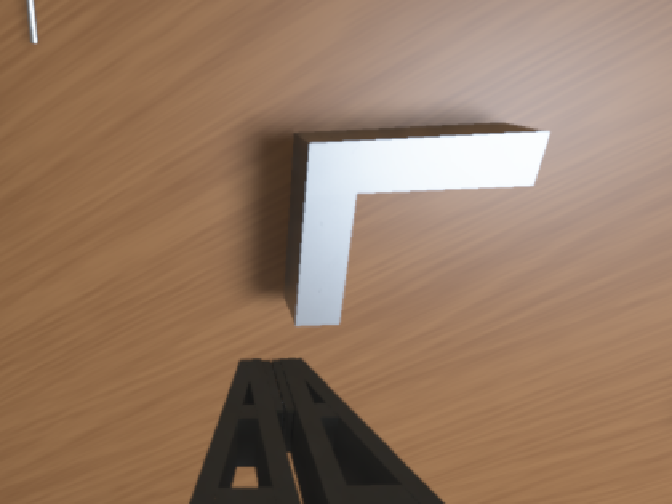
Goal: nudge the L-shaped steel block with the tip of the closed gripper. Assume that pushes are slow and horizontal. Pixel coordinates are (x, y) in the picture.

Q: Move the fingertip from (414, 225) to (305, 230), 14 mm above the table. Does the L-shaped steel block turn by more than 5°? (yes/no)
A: yes
